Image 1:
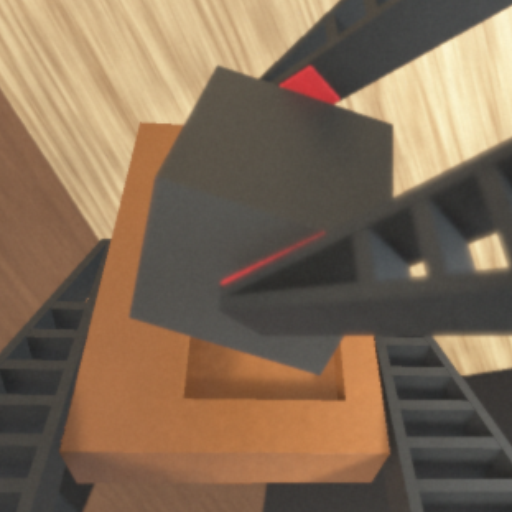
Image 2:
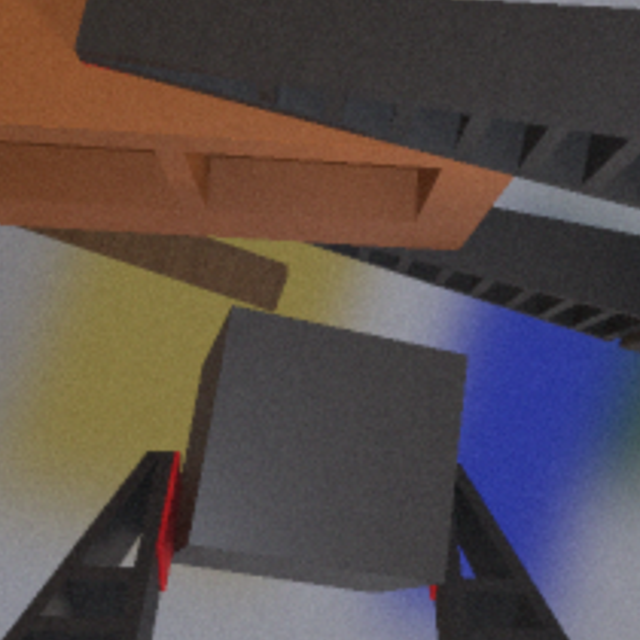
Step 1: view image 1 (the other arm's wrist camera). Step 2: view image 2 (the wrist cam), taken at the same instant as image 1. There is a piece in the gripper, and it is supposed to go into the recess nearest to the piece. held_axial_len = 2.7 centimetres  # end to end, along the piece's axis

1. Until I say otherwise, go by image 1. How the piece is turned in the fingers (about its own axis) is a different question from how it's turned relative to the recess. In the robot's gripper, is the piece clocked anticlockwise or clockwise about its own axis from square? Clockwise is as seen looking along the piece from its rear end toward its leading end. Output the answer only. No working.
Clockwise
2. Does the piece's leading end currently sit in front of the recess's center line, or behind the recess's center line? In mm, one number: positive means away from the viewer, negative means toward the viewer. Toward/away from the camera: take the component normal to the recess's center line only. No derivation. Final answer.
-3.0
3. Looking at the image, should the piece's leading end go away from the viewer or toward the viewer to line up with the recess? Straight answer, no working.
Away
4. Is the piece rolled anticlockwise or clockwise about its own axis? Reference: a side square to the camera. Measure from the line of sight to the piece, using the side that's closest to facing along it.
Anticlockwise
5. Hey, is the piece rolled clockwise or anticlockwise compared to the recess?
Clockwise
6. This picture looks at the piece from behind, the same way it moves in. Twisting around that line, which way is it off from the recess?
Clockwise.
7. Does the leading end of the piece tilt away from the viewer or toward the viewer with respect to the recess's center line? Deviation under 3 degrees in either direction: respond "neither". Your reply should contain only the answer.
Toward
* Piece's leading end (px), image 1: (245, 274)
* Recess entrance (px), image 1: (264, 324)
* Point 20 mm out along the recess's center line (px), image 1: (271, 263)
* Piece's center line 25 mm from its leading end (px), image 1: (290, 155)
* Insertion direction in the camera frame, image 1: [-0.10, 0.69, 0.72]
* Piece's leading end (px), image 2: (325, 360)
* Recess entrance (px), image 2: (312, 191)
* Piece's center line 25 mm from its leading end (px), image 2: (295, 559)
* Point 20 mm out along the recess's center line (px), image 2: (304, 350)
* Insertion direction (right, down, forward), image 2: [0.04, -0.99, 0.11]
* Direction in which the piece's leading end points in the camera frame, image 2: [0.12, -0.94, 0.31]
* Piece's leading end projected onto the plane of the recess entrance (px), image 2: (333, 201)
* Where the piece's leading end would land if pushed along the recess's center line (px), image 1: (241, 337)
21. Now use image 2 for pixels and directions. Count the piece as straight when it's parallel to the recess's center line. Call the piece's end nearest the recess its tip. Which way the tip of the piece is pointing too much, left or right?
It points too much to the right.
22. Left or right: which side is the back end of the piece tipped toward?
Left
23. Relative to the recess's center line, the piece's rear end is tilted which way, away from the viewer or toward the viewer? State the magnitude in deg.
Toward, 11 degrees
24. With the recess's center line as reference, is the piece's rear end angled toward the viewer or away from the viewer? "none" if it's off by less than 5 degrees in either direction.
Toward
